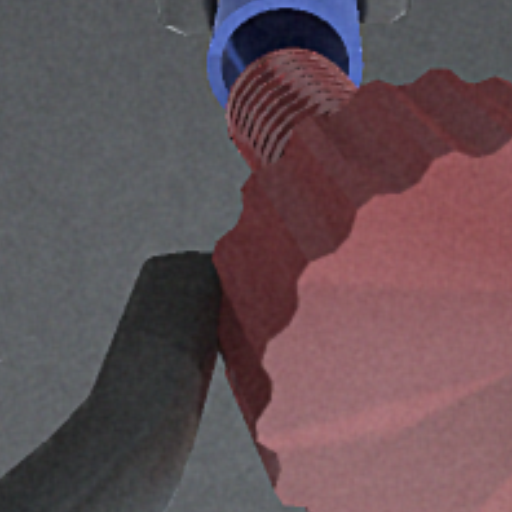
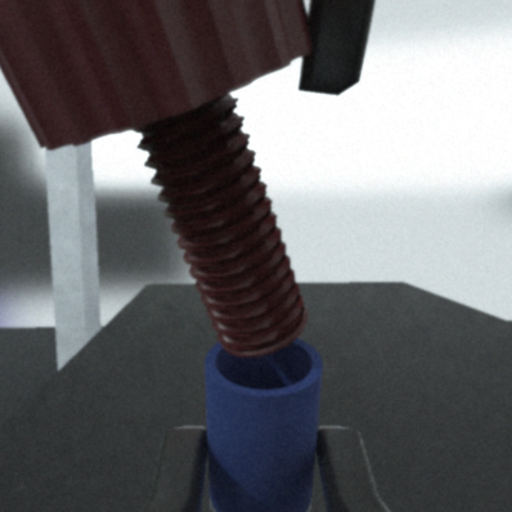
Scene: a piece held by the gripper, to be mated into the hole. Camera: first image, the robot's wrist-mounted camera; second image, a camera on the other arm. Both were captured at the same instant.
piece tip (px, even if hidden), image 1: x=285, y=105
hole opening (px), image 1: x=285, y=66
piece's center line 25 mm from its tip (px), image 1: x=356, y=192
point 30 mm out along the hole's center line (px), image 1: x=278, y=193
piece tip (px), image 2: x=264, y=330
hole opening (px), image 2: x=263, y=360
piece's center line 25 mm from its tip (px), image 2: x=214, y=195
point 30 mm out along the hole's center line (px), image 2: x=267, y=182
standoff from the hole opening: 3.9 mm
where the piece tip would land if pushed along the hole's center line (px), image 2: x=264, y=349
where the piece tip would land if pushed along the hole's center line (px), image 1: x=286, y=91

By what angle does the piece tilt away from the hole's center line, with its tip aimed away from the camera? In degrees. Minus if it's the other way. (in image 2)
+4

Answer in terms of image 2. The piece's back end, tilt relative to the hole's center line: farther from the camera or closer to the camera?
closer

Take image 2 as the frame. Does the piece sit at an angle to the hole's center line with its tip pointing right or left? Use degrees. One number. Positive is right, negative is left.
+18

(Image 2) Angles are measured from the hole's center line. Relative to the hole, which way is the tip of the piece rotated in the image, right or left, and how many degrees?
Right, 18 degrees

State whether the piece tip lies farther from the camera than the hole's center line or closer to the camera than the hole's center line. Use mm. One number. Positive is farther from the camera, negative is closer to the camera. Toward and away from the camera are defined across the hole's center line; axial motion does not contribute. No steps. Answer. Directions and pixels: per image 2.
+3.4

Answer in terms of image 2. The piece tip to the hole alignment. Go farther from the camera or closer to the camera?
closer
